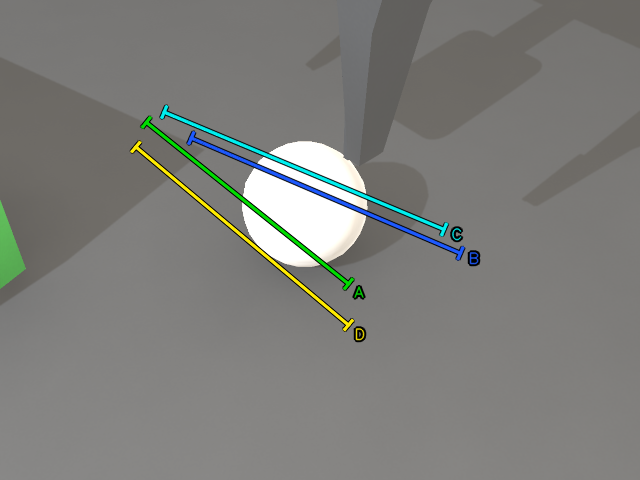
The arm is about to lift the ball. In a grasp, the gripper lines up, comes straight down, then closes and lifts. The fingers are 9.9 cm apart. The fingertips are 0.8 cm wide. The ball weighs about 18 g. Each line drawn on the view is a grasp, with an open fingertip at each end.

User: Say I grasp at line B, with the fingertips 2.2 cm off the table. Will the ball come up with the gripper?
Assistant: Yes.
